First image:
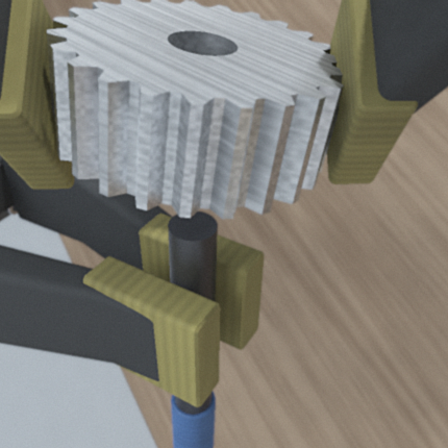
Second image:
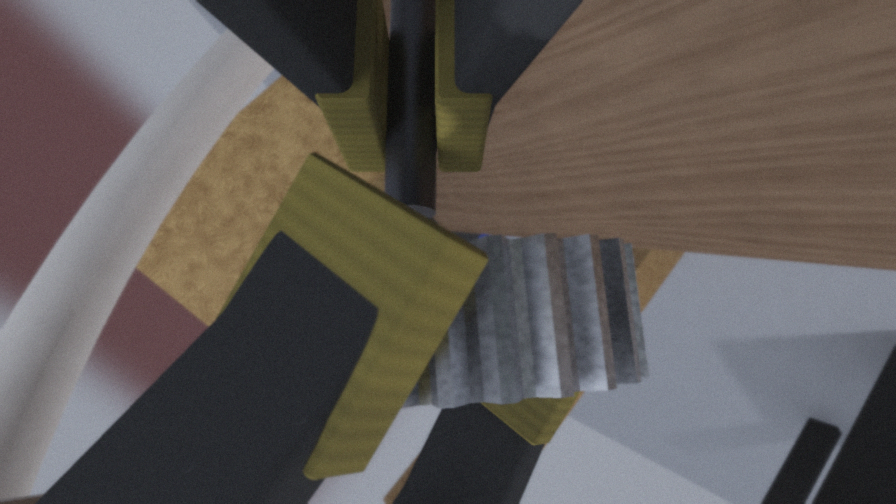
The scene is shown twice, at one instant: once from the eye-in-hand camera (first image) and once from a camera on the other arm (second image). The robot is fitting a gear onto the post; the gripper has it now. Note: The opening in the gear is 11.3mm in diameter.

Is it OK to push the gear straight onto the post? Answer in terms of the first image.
Not yet. Swing the gear's back end 6° left, pivoting on its leading end. Move the gear 11.3 mm closer to the camera. Then guide it straight on.
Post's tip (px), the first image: [192, 225]
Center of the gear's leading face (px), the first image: [192, 142]
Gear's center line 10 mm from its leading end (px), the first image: [198, 87]
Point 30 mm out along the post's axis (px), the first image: [192, 53]
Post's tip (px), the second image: [409, 212]
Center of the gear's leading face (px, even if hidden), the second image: [467, 264]
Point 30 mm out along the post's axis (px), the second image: [405, 399]
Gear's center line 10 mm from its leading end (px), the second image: [473, 331]
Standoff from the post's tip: 10.0 mm
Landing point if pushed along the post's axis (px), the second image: [467, 201]
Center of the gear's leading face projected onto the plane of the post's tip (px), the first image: [192, 188]
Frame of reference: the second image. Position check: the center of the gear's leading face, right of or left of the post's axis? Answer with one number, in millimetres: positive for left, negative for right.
-9.2
